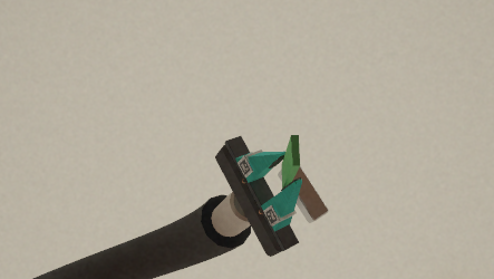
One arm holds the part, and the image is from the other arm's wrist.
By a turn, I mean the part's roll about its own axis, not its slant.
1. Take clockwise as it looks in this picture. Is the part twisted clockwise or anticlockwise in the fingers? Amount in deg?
clockwise, 27 degrees

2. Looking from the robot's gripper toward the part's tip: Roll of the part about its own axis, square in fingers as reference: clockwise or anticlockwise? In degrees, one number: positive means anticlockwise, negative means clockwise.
27
